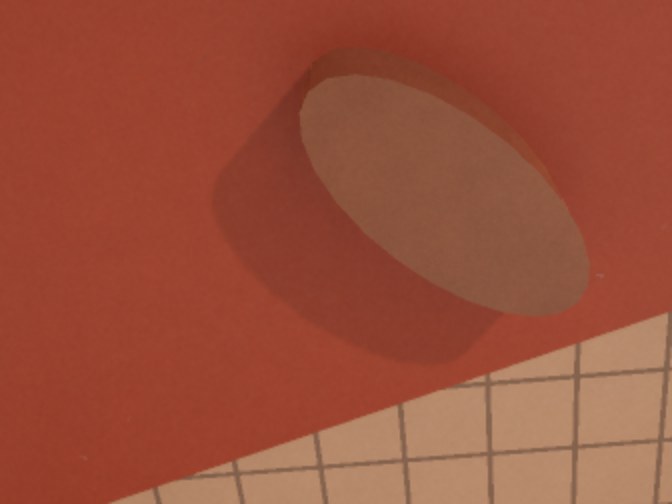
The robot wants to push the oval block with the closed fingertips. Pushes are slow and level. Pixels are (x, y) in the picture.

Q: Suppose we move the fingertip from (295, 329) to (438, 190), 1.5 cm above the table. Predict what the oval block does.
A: It slides along with almost no turn.
